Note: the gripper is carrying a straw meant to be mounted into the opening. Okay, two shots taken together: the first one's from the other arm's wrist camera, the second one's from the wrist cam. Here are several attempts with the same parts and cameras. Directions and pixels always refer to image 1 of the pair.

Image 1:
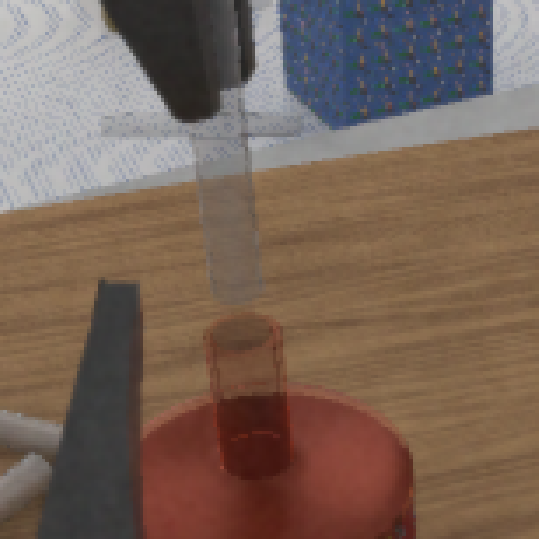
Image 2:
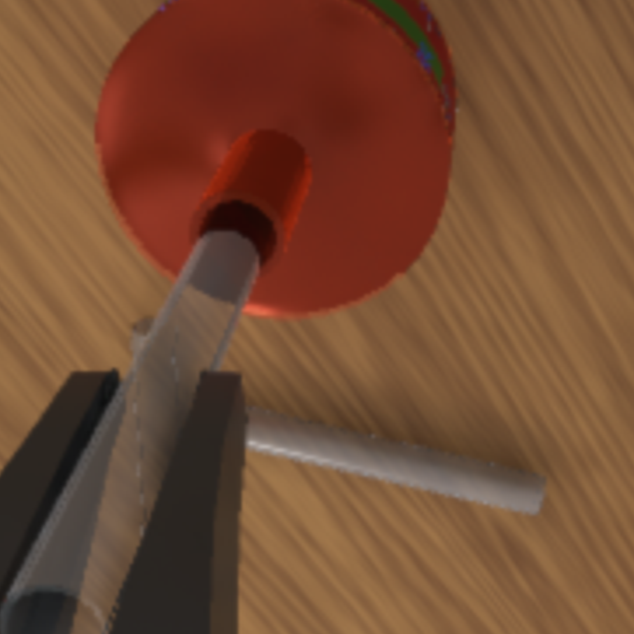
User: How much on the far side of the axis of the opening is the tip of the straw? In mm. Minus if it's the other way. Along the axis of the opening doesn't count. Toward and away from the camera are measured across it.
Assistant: 0.0
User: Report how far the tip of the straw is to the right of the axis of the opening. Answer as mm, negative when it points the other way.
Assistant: 0.0
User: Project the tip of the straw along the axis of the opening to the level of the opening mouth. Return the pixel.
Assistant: (242,333)
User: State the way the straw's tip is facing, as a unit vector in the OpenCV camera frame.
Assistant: [0.08, 0.86, 0.50]
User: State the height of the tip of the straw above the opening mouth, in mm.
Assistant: 9.9 mm

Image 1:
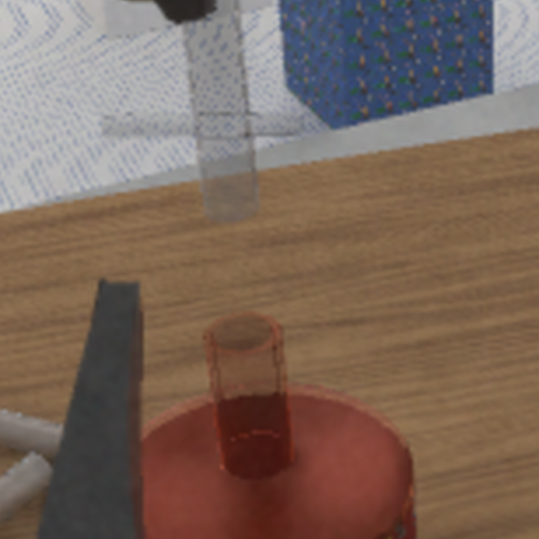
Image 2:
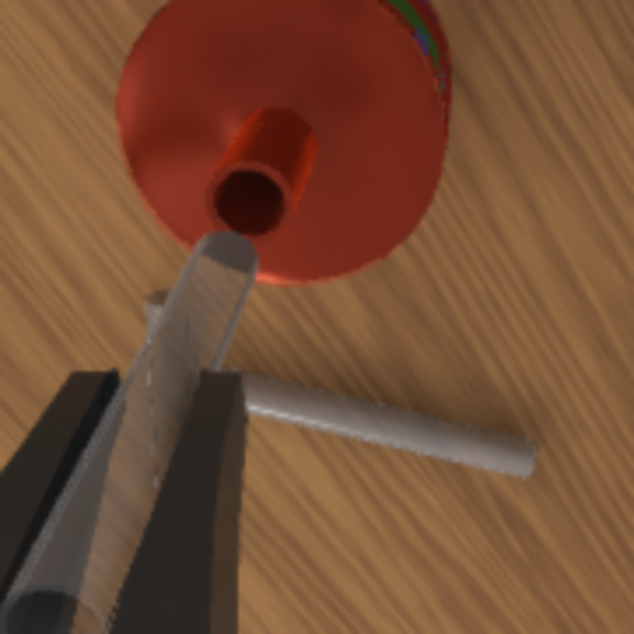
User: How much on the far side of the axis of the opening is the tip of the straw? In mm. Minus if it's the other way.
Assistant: -2.0
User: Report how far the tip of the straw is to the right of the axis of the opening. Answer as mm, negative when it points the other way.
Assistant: 0.8
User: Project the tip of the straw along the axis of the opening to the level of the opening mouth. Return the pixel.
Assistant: (247,338)
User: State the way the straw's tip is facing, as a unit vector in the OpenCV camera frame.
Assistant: [0.08, 0.86, 0.50]
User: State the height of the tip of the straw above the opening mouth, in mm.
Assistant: 28.6 mm
